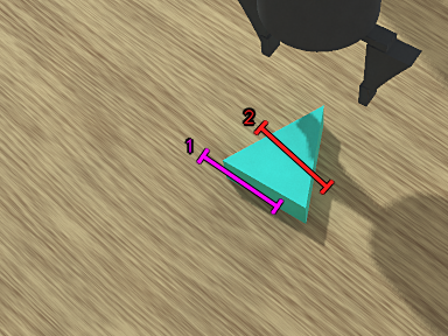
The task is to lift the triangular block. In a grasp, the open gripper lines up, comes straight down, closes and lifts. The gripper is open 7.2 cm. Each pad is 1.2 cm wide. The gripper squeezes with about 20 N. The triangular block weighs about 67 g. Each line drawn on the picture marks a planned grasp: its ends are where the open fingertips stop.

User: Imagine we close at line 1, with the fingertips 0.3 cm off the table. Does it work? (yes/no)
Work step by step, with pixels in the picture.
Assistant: Open fingertips: (203, 156) and (277, 206)
Way in: a finger hits the triangular block at (284, 195).
Answer: no
